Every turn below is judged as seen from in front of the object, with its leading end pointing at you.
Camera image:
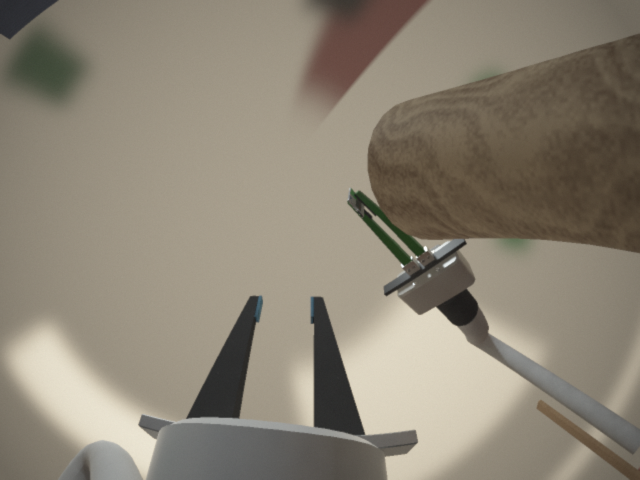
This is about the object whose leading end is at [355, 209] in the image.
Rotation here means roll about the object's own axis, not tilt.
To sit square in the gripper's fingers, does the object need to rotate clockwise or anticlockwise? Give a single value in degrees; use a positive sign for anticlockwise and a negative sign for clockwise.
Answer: 5.8
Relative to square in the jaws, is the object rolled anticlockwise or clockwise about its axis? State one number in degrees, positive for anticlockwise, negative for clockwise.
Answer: -5.8
